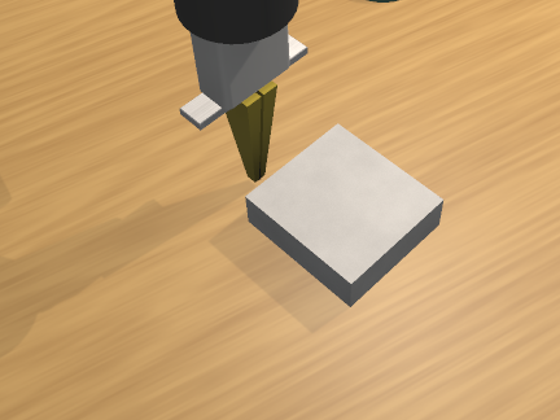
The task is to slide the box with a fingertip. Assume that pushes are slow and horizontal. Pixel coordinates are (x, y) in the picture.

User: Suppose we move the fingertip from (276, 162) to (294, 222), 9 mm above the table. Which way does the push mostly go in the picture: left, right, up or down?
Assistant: down

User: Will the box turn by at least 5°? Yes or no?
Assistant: Yes
